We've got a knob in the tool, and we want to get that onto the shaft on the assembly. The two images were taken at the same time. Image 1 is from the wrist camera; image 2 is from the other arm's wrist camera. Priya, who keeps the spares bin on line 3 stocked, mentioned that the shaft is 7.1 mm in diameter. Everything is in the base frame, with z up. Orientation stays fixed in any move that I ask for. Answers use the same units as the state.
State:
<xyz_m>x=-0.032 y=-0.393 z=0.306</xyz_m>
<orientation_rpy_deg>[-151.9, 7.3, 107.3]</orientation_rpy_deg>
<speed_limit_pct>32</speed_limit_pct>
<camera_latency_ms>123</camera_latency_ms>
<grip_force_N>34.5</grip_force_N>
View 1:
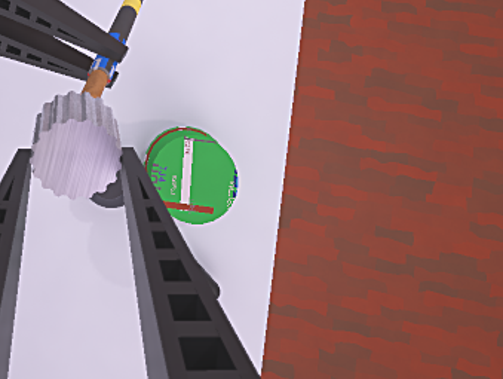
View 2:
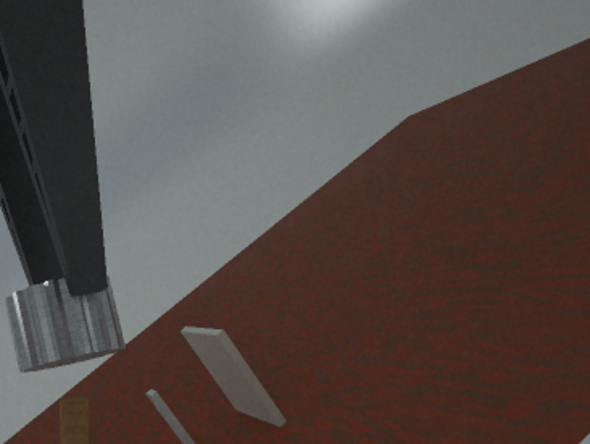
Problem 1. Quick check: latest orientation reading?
[-151.9, 7.3, 107.3]

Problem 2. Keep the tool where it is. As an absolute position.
x=-0.032 y=-0.393 z=0.306
